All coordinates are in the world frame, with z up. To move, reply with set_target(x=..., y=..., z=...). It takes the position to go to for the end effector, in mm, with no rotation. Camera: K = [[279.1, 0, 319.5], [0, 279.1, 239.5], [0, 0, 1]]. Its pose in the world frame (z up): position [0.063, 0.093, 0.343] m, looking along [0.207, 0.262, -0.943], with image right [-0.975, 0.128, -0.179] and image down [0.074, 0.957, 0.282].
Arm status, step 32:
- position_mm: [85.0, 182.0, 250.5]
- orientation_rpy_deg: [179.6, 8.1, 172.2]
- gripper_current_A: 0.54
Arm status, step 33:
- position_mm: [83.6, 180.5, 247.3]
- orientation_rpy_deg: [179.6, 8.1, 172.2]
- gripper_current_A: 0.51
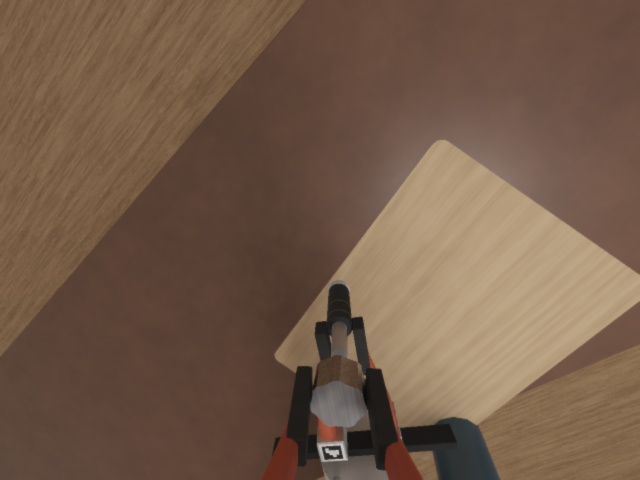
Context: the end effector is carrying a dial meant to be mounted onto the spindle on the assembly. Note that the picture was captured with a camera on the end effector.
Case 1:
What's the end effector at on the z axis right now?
247.3
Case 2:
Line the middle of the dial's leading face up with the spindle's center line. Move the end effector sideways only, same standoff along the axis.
set_target(x=83.5, y=180.4, z=247.3)
